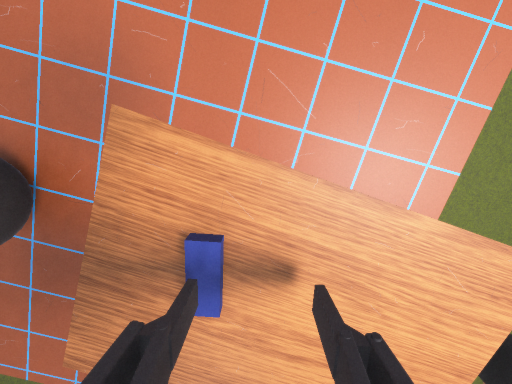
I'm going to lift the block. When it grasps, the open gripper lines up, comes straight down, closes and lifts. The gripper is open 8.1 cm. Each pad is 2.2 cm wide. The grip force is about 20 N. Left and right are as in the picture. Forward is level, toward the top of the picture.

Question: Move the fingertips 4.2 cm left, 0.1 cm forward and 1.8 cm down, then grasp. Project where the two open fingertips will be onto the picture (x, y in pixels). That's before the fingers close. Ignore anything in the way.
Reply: (150, 275) and (253, 280)

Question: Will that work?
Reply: Yes

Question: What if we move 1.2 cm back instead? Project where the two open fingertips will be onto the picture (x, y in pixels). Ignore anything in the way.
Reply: (198, 307) and (312, 312)

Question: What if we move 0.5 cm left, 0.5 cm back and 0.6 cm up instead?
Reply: (189, 304) and (308, 310)

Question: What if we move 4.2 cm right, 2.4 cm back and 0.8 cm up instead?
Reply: (256, 331) and (375, 337)

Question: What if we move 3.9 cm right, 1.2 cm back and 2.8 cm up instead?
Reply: (251, 342) and (389, 349)

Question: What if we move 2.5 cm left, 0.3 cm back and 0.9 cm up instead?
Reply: (156, 305) and (277, 311)

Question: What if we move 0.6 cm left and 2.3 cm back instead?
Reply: (191, 320) and (303, 325)

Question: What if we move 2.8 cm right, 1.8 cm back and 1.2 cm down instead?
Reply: (239, 302) and (344, 307)
